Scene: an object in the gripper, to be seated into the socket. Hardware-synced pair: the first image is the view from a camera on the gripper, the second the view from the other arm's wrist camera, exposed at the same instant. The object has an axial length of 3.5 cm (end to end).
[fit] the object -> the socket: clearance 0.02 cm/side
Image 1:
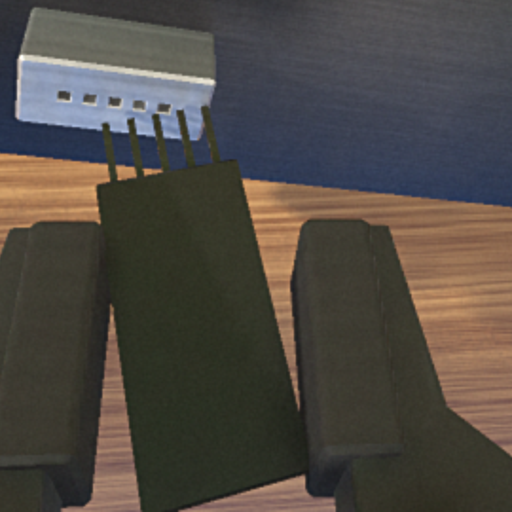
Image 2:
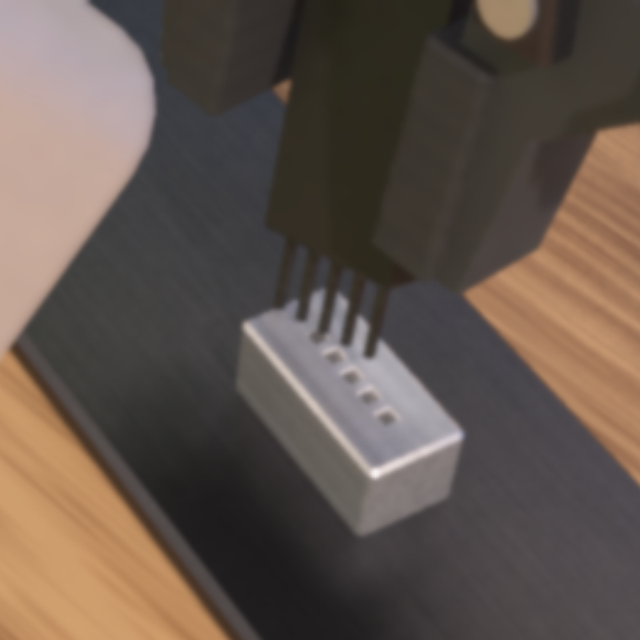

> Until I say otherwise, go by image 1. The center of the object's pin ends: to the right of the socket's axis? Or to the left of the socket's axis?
Right
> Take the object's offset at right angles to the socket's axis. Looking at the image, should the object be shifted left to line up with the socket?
Yes
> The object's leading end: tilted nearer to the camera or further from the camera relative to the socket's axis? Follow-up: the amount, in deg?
16 deg nearer
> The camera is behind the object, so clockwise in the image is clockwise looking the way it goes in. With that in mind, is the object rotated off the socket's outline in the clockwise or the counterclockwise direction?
It's rotated off in the counterclockwise direction.
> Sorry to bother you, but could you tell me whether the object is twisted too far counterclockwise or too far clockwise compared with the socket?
Counterclockwise
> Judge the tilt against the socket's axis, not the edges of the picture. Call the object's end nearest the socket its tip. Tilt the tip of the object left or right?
Right
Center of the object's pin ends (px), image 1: (155, 115)
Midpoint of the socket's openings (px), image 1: (114, 102)
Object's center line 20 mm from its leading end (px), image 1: (193, 312)
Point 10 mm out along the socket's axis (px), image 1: (105, 178)
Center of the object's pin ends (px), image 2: (323, 332)
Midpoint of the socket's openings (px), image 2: (351, 375)
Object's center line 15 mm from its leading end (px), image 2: (358, 159)
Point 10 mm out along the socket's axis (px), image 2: (368, 288)
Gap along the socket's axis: 1.3 mm
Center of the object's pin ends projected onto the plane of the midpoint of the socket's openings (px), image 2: (321, 343)
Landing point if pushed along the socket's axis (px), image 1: (156, 106)
